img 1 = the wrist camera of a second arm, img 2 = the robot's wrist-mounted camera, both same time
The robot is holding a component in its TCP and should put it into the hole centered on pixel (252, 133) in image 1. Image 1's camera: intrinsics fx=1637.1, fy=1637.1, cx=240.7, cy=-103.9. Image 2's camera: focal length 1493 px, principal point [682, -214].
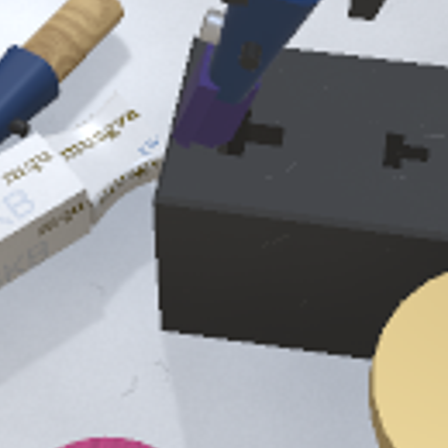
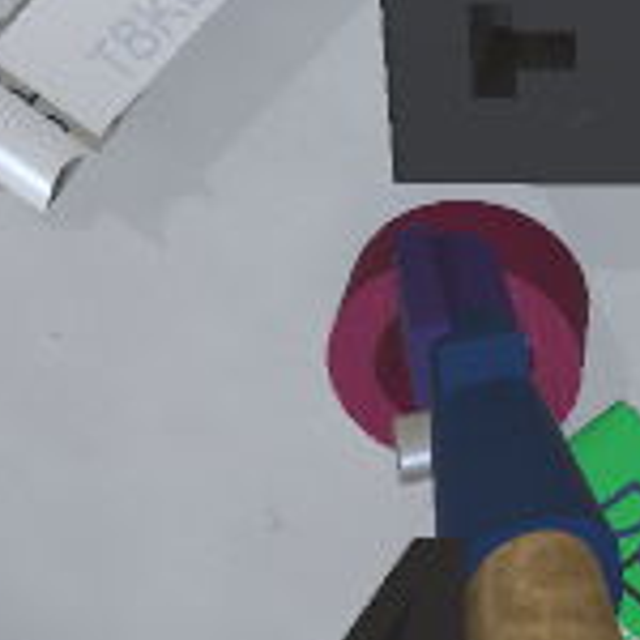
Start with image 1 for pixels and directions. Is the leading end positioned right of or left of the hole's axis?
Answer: Left
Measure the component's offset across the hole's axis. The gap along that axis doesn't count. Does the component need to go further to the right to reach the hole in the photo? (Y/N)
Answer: Y
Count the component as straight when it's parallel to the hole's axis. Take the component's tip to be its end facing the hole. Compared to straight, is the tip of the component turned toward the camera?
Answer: No
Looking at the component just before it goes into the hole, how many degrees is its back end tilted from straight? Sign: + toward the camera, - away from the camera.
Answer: +2°
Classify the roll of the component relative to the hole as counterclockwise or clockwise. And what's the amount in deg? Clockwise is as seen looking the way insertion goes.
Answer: 0°
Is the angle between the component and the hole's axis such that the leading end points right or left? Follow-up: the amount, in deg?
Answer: Left, 19°
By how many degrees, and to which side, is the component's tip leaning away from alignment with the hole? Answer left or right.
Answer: 19 degrees, left
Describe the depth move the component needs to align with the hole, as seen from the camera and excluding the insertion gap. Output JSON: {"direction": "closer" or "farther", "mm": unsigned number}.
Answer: {"direction": "farther", "mm": 10.9}
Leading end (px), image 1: [197, 139]
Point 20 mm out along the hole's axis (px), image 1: [252, 48]
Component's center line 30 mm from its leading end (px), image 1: [262, 12]
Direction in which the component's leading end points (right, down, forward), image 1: [-0.32, 0.68, 0.67]
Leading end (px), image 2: [438, 242]
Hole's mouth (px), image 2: [523, 51]
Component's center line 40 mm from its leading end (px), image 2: [534, 602]
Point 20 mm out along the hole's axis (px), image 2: [493, 176]
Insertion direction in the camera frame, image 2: [0.02, -0.34, 0.94]
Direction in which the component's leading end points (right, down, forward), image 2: [-0.30, -0.30, 0.90]
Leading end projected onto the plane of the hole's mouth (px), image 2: [460, 163]
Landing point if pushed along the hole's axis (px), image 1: [198, 189]
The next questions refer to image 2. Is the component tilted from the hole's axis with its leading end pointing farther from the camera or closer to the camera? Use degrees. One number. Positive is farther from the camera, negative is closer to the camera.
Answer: 6
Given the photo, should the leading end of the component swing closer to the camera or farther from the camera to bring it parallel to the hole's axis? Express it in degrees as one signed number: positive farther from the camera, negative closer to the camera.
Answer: -6
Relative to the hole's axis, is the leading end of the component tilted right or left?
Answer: Left
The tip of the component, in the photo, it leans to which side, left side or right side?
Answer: left
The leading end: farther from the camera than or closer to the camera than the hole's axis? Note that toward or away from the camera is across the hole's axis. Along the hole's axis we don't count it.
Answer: Farther
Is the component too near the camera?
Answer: No
